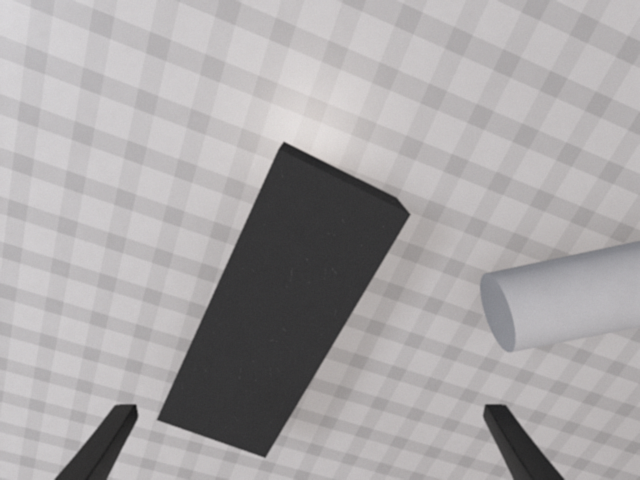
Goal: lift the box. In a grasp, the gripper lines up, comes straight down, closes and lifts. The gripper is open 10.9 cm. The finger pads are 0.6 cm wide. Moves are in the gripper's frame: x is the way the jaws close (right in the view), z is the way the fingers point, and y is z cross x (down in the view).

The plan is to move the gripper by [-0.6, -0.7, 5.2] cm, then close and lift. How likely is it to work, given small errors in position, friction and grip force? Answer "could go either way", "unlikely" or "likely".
likely

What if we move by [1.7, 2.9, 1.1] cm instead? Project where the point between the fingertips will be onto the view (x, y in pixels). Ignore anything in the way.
[356, 449]

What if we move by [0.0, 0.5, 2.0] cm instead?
[312, 379]

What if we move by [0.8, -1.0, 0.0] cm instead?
[337, 385]

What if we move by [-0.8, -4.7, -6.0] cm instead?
[247, 474]

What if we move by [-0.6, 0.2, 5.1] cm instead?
[299, 325]
